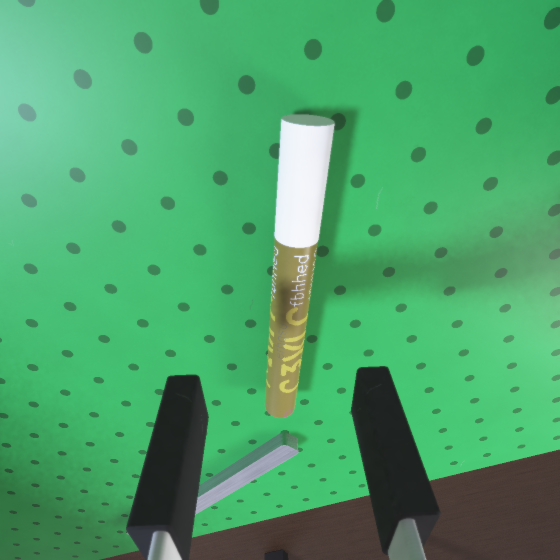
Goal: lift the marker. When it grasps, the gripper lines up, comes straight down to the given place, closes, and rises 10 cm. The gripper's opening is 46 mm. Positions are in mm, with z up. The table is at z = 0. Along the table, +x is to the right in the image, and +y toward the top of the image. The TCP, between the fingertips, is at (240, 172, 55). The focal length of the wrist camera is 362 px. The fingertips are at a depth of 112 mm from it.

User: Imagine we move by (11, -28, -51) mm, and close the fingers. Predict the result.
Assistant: It's held firmly, and lifts cleanly.
